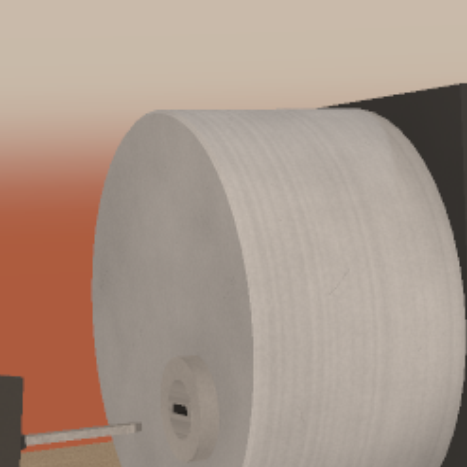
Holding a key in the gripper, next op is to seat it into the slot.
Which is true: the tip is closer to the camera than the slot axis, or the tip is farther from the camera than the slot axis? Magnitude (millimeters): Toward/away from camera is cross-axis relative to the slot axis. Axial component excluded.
2 mm closer
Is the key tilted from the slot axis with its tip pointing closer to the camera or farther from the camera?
Farther
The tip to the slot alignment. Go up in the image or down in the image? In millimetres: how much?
3 mm up
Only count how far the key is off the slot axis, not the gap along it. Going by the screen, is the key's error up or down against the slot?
The error is down on the screen.
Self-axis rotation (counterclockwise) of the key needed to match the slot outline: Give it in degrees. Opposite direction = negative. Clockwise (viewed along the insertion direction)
-3
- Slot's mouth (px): [179, 409]
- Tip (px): [139, 426]
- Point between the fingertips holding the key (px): [2, 443]
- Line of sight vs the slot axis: 68°
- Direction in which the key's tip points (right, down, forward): [0.82, -0.06, 0.57]
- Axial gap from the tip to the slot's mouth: 11 mm
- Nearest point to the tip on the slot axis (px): [135, 414]
